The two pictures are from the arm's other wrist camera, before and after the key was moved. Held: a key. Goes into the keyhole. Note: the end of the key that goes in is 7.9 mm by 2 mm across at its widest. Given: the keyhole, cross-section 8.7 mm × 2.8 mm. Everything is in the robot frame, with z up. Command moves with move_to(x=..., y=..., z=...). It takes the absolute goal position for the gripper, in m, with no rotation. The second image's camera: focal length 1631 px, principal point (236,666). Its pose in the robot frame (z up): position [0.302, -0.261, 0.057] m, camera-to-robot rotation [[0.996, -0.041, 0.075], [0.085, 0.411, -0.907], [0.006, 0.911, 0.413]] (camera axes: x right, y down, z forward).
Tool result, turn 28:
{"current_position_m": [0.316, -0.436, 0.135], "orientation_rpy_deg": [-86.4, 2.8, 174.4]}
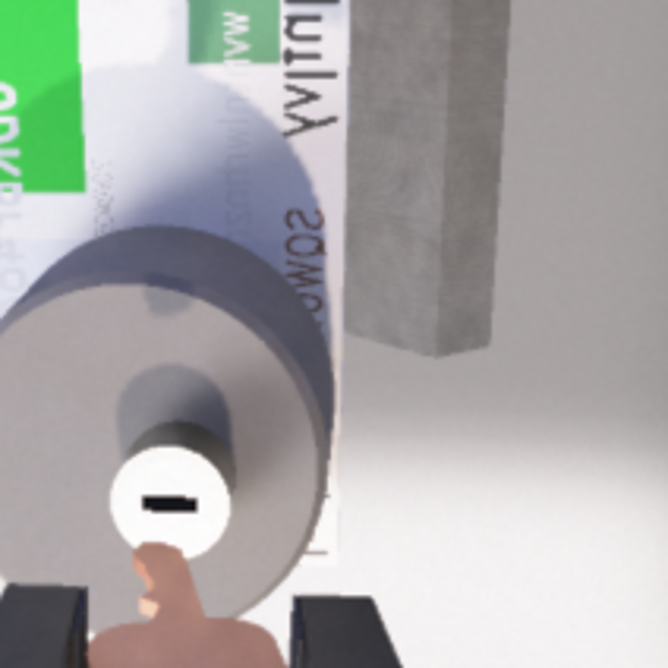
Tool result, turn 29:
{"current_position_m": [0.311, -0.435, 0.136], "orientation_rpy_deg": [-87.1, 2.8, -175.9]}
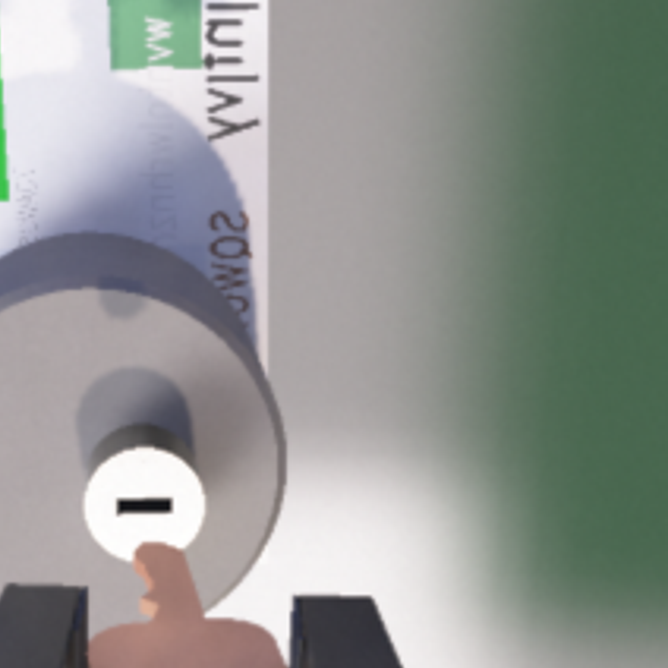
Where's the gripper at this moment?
[0.311, -0.435, 0.136]
